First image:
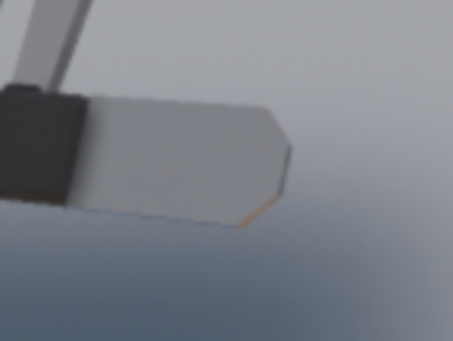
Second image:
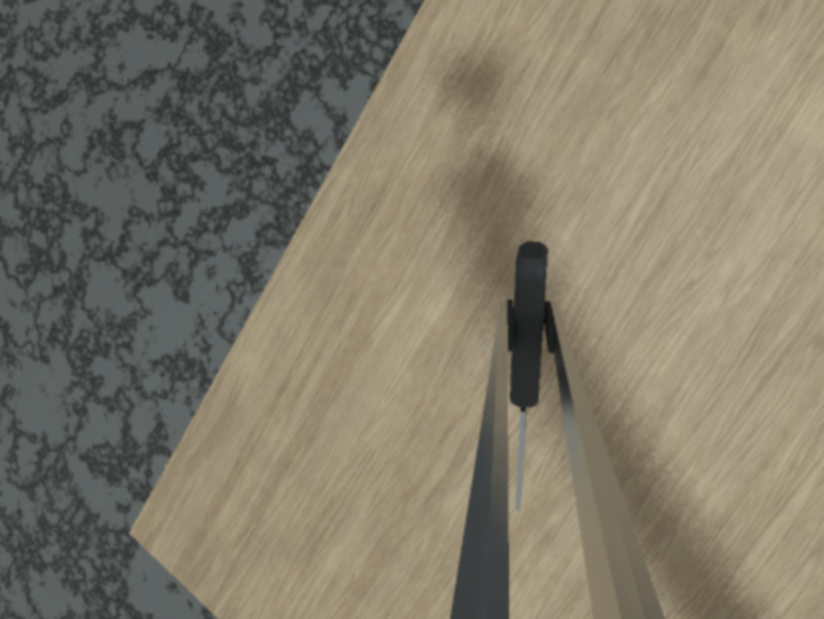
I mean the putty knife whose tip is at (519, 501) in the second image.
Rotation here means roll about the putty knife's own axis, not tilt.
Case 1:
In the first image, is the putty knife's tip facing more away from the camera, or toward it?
Toward
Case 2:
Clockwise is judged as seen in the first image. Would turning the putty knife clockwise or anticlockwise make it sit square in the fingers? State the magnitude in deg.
6.6° clockwise
